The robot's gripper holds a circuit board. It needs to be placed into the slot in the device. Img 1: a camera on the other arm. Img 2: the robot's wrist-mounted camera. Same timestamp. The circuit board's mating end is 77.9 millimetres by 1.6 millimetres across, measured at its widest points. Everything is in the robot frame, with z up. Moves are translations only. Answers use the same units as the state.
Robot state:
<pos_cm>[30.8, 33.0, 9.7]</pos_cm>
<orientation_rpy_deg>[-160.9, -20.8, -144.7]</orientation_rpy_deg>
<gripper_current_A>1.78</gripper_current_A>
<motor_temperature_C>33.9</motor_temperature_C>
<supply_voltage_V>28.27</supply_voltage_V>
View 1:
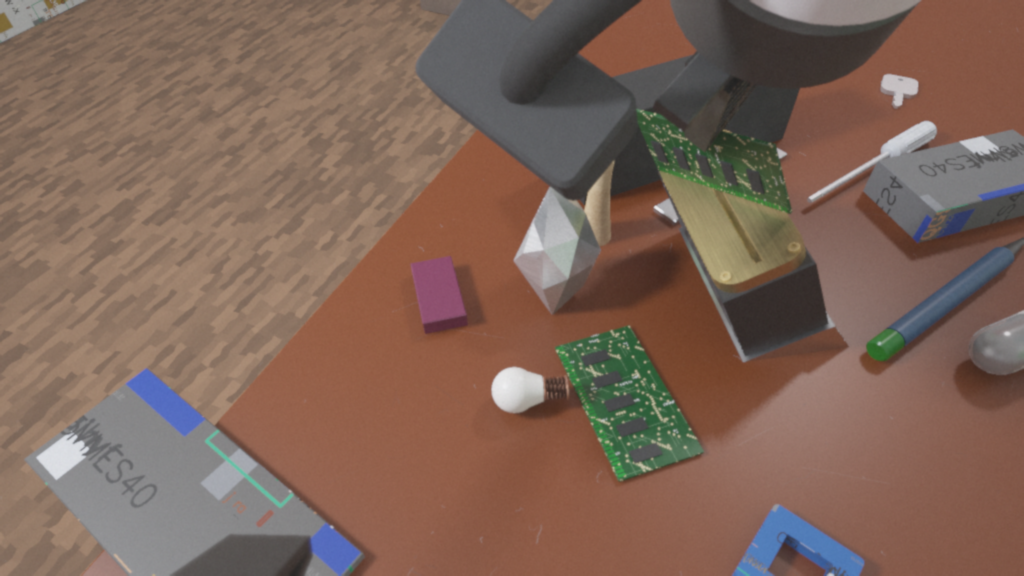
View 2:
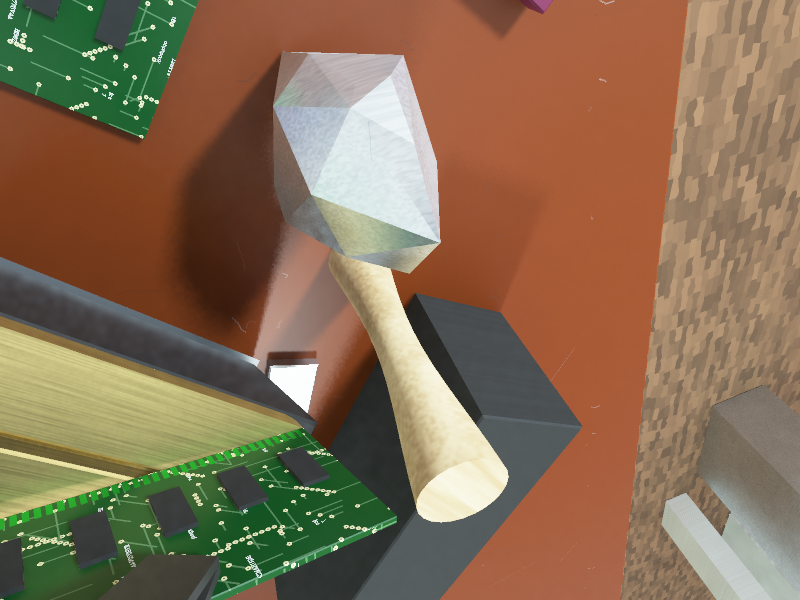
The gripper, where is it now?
[30.8, 33.0, 9.7]
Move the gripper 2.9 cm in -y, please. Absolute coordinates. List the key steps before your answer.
Now at [30.8, 33.0, 9.7]
Move by [0.0, -2.9, 0.0]
x: 30.8 + 0.0 = 30.8
y: 33.0 - 2.9 = 30.1
z: 9.7 + 0.0 = 9.7
Answer: [30.8, 30.1, 9.7]
